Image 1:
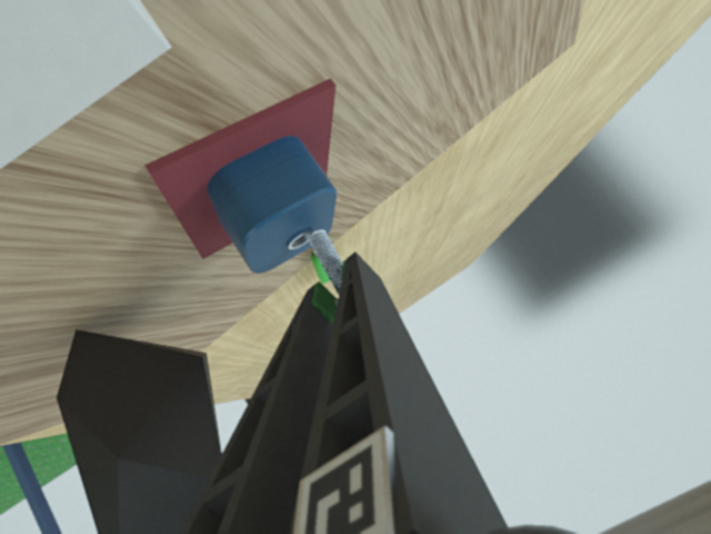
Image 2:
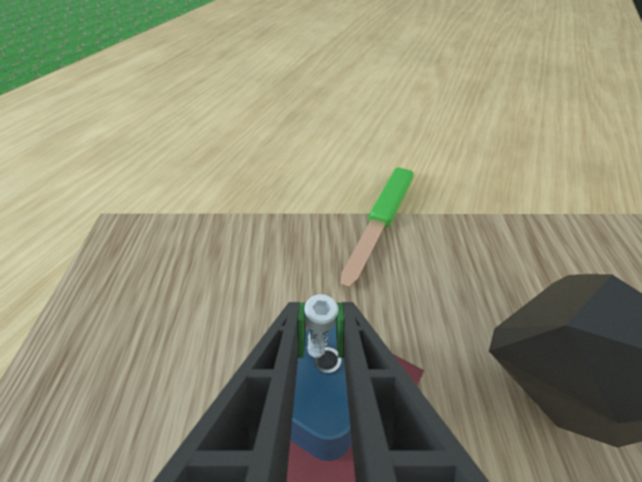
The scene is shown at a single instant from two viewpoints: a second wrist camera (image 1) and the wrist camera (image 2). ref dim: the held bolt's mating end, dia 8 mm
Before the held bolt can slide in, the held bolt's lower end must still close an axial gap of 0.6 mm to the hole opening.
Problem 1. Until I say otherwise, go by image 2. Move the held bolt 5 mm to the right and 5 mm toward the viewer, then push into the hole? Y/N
No. Tilt the held bolt's back end 4° to the left and 7° away from the viewer, pivoting on its tip. Then make that move, and slide it straight in.
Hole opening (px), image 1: [301, 240]
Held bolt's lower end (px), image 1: [316, 235]
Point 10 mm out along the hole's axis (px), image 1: [315, 260]
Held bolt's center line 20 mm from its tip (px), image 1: [339, 276]
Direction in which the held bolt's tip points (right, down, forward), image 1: [-0.47, -0.83, 0.29]
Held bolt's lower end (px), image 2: [316, 348]
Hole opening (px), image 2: [327, 359]
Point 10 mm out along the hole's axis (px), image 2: [327, 347]
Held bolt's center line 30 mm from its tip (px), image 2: [320, 315]
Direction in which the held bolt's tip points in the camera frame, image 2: [-0.06, 0.63, 0.77]
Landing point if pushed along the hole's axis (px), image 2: [316, 349]
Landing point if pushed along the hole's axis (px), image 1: [315, 233]

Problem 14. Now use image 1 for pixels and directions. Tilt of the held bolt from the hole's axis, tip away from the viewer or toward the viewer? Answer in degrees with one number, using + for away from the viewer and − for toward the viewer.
5

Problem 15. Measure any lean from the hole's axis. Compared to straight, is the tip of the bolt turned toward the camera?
No
